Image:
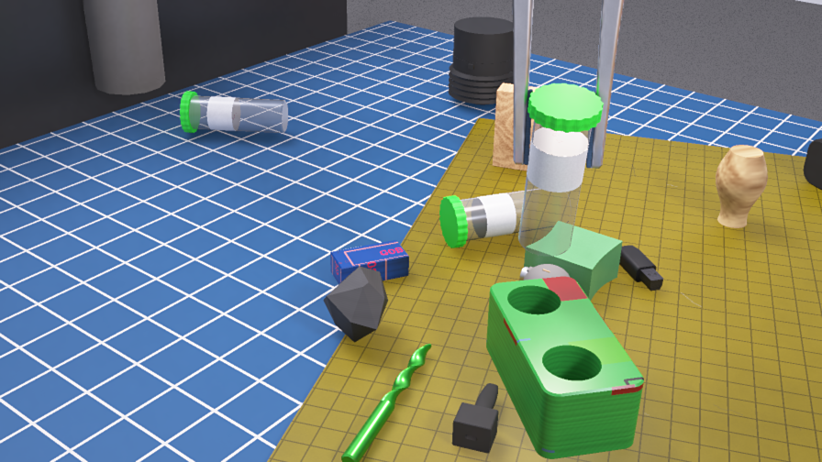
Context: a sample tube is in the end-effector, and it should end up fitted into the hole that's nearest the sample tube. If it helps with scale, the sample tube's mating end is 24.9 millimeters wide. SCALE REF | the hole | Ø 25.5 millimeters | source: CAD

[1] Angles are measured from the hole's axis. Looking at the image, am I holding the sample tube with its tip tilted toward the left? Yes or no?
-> Yes
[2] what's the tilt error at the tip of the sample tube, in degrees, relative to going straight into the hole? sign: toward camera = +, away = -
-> -9°
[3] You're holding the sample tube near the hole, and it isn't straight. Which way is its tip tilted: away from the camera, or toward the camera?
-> away
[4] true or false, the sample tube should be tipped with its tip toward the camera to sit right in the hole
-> true
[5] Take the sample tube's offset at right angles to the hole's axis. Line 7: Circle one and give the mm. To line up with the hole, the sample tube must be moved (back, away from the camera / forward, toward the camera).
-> Forward, toward the camera, 11.7 mm
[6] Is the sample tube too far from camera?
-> Yes
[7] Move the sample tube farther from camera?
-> No
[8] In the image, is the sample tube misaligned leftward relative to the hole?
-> No
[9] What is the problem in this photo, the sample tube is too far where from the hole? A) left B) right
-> B
